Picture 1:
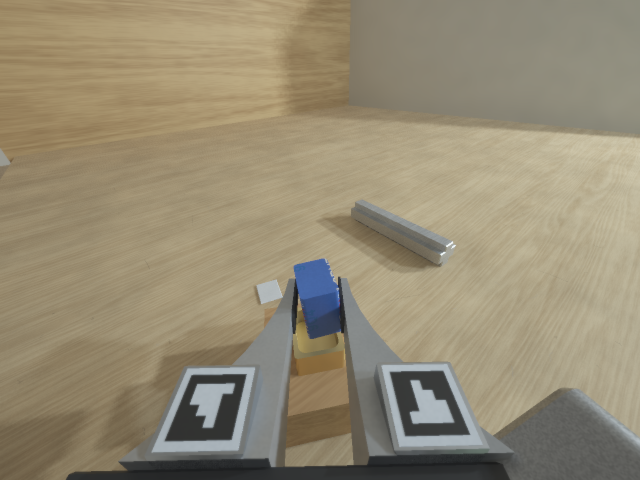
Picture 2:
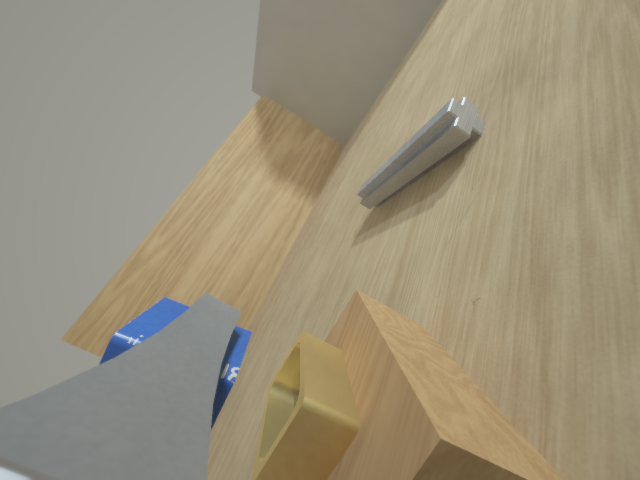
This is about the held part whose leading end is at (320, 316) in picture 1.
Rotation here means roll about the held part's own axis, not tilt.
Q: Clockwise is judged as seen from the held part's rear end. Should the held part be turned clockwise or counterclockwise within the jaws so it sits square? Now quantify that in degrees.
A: Clockwise, 12 deg

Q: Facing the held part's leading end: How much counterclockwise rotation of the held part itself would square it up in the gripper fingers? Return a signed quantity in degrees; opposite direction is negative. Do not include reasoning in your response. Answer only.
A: 12

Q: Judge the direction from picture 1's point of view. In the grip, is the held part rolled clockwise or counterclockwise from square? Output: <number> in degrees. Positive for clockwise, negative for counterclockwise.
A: -12
